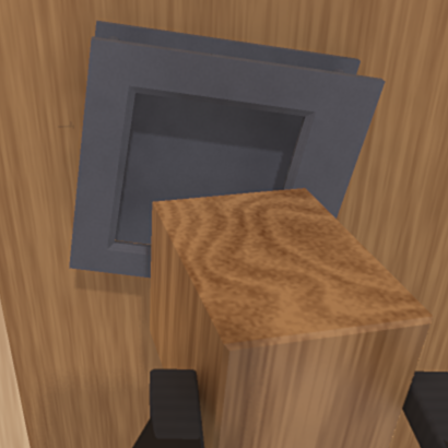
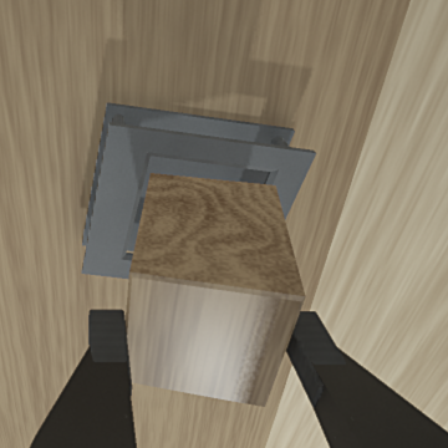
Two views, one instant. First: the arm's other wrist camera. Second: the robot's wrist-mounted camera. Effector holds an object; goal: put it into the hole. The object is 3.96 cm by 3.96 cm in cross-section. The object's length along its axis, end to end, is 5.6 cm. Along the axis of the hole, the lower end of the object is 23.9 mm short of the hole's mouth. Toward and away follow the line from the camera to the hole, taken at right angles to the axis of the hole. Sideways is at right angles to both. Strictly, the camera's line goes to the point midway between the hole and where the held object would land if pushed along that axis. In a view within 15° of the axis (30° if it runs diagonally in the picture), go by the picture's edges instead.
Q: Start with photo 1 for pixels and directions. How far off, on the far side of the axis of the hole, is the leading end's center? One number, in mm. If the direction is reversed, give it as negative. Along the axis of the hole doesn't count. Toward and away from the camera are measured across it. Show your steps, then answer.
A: Photo 1: leading end at [222, 260], hole at [204, 185]
Photo 2: leading end at [202, 228], hole at [194, 217]
Let g be the gap along the axis, d the offset away from photo 1's camera, and s the offset to the right in photo 1
s ≈ 0.6 mm
In photo 1 it looks 20.4 mm out along the axis: 0.43 g + 0.9 d = 20.4
In photo 2 it looks 4.5 mm out along the axis: 0.57 g - 0.81 d - 0.14 s = 4.5
Solving: g = 24.0 mm, d = 11.2 mm
Answer: 11.2
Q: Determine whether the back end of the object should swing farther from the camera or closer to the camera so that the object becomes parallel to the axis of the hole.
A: closer
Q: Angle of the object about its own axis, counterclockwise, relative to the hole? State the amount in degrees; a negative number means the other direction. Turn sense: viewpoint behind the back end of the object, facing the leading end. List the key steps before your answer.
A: Across its leading end, its midline runs from [153, 268] to [289, 253]
Matched to the hole, that would run from [154, 259] to [287, 261]
So it's rolled about 8° counterclockwise
Answer: 8
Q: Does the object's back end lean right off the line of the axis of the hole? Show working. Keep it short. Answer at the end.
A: Leading end at [222, 260]
50 mm back along its center line: [302, 392]
If it were straight, that would be at [251, 393]
The difference has a component of 50.6 px right
At about 5.13 px/mm, that's 50.6 / 5.13 = 9.9 mm
Its back end leans asin(9.9 / 50) = 11° that way, so its leading end points left
Answer: yes
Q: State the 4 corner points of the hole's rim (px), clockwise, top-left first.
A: [135, 94], [306, 118], [263, 263], [114, 245]
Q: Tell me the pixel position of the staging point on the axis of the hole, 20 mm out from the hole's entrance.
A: [211, 217]
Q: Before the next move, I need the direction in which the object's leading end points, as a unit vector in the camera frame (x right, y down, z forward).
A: [-0.20, -0.54, 0.82]
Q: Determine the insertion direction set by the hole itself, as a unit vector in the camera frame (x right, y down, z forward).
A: [0.01, -0.54, 0.84]
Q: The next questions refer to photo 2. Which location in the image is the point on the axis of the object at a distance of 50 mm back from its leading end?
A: [201, 329]
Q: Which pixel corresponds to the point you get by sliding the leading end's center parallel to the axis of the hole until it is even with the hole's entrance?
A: [189, 194]
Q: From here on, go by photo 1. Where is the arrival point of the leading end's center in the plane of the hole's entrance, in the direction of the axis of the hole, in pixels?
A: [213, 218]
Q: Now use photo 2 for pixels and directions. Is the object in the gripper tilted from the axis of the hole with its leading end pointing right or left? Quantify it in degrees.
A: right, 11°
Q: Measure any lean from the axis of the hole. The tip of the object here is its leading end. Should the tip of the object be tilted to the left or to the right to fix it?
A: The tip should be tilted to the left.
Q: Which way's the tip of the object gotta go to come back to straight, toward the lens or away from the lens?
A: Toward
